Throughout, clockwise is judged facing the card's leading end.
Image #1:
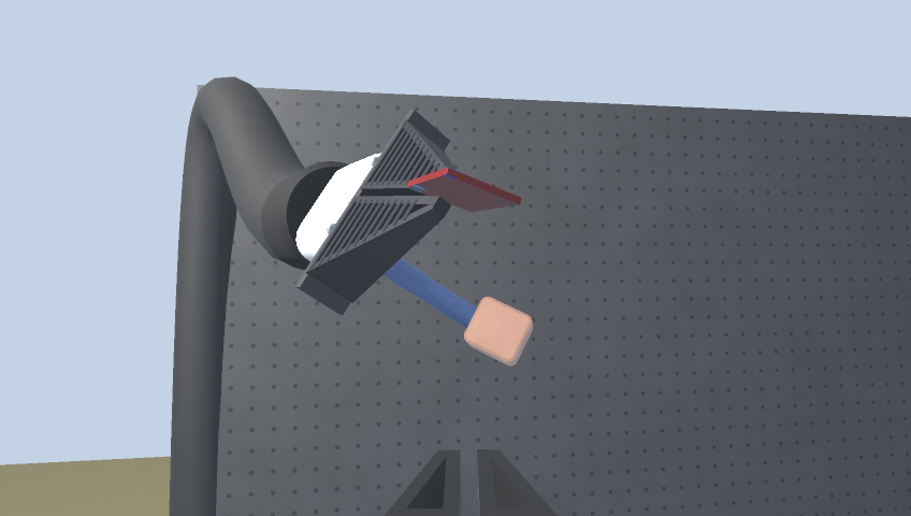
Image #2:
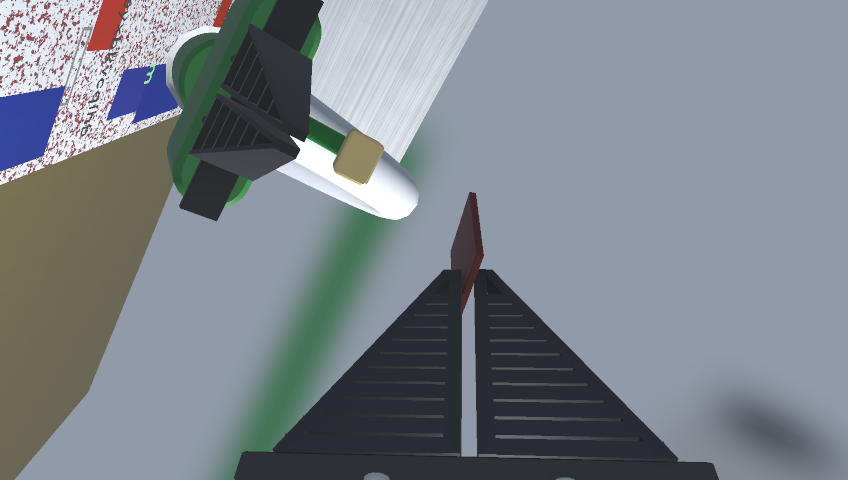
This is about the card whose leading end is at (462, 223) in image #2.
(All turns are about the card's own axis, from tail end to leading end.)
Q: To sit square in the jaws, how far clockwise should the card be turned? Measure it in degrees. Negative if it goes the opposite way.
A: 16
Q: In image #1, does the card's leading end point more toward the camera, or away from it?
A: toward
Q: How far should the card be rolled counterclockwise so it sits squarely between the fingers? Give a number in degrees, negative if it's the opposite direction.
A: -16
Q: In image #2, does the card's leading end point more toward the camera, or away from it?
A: away
